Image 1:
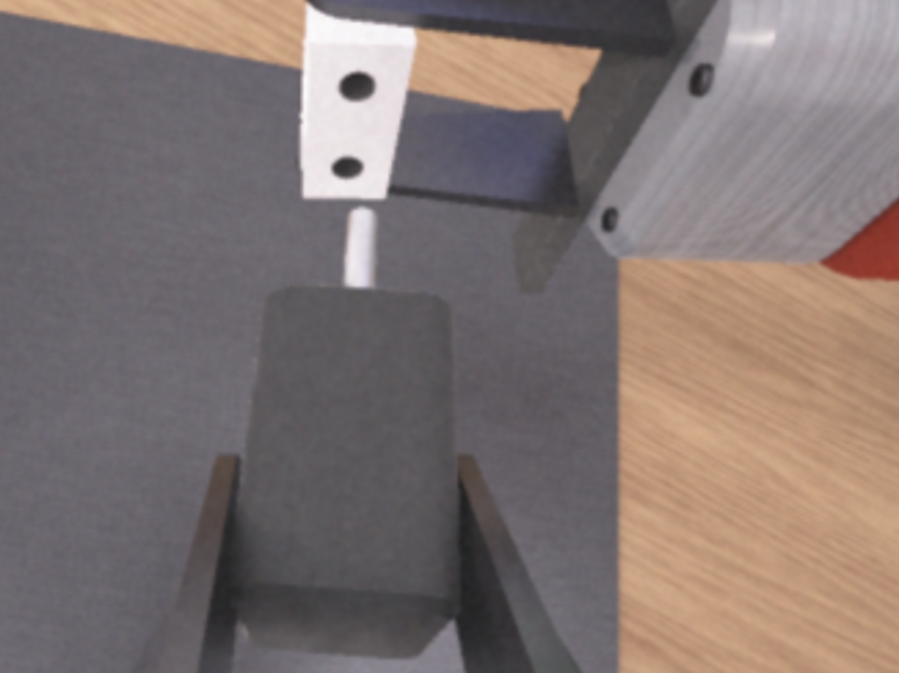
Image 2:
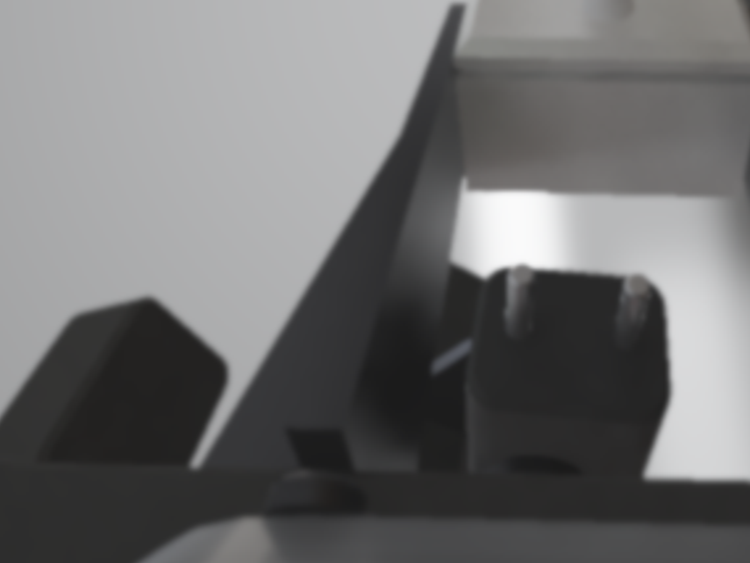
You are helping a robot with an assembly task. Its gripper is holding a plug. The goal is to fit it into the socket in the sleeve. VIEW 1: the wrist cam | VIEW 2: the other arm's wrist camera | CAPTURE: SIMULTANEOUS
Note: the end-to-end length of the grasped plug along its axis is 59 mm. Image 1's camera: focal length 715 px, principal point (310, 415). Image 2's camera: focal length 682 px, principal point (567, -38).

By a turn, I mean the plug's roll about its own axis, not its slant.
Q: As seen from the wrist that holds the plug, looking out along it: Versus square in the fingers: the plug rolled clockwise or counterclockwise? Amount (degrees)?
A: 0°
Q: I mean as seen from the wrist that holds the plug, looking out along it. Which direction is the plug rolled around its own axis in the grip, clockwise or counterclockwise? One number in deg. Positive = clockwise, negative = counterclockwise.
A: 0
